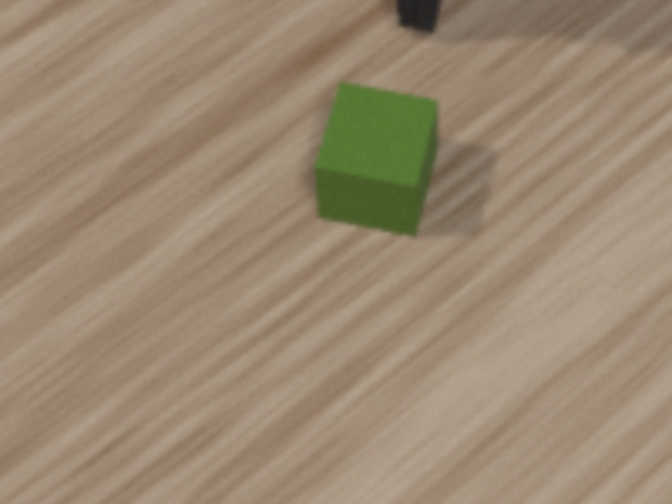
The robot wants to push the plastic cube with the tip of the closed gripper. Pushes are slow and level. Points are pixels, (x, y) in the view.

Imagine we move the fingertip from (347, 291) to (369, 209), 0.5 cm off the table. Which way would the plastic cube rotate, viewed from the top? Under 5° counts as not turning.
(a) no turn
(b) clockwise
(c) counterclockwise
a

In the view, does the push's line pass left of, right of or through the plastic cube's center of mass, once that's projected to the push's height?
Through it

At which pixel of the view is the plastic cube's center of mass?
(377, 159)
